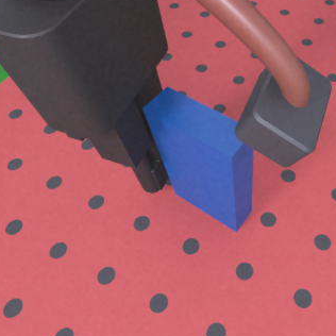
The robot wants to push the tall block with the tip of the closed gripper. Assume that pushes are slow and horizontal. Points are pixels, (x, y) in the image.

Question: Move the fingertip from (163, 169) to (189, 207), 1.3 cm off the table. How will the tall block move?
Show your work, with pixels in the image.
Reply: In the image, it goes mostly down.
The center of mass is at (206, 168). Projected to the push's height, it's at (211, 195).
The push's line passes left of the center of mass.
Pushing down, left of the center of mass, turns it counterclockwise.
Answer: It slides, and turns counterclockwise by about 30° (seen from above).
